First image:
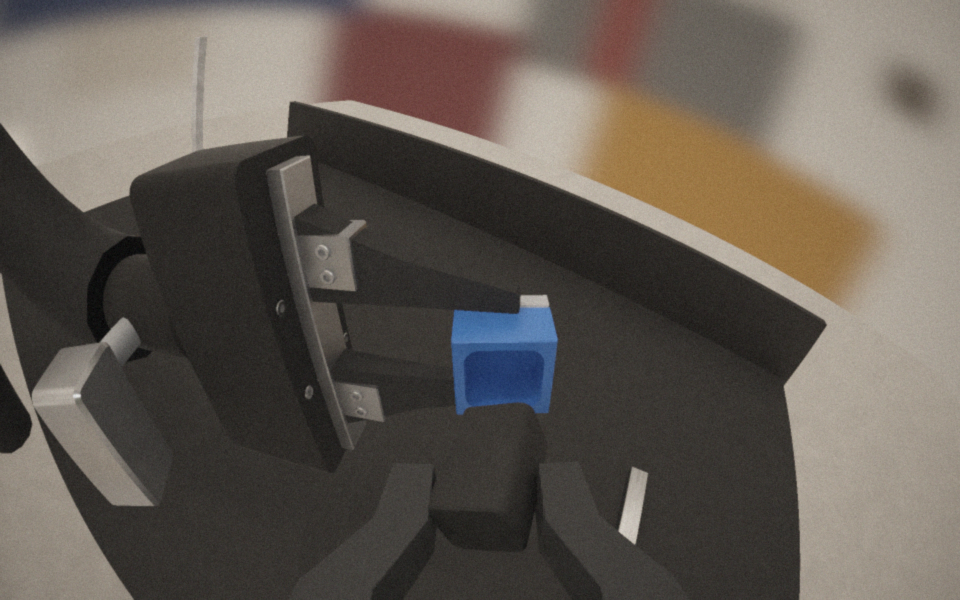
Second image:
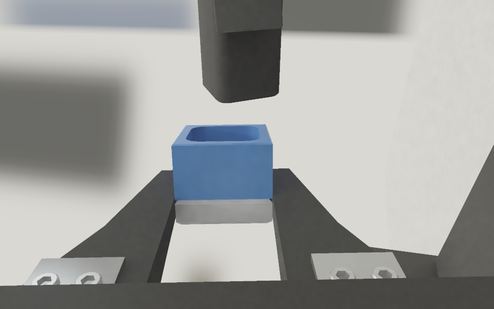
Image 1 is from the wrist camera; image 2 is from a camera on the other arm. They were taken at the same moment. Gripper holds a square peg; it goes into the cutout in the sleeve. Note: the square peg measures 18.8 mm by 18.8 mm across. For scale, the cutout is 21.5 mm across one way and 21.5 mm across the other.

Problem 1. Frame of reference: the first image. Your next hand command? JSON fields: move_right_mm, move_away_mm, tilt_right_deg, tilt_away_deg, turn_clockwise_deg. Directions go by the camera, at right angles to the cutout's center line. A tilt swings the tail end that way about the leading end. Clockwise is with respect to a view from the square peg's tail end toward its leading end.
{"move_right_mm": -0.1, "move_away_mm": -5.0, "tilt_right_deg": 14, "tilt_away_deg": 1, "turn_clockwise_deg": 21}

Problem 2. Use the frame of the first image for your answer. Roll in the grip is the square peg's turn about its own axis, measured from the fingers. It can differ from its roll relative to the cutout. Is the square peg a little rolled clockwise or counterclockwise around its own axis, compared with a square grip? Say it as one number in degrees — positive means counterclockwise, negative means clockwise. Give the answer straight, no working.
21

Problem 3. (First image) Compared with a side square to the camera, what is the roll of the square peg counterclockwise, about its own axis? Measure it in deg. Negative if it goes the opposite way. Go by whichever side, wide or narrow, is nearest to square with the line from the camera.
29
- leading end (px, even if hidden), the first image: [506, 428]
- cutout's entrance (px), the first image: [503, 381]
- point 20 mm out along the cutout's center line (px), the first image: [506, 437]
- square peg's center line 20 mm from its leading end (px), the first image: [488, 491]
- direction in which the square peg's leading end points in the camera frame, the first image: [0.25, -0.51, 0.82]
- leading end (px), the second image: [239, 89]
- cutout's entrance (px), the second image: [224, 133]
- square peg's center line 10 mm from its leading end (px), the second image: [239, 55]
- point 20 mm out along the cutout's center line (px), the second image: [222, 65]
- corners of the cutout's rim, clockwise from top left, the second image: [192, 126], [257, 125], [261, 140], [183, 141]
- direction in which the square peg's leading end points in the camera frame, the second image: [0.00, 0.87, 0.50]
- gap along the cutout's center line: 12.9 mm
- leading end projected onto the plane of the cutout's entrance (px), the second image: [240, 132]
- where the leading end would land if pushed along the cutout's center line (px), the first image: [504, 394]

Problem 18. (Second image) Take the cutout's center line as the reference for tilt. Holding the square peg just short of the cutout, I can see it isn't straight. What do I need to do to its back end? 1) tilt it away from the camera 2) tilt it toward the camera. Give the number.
1
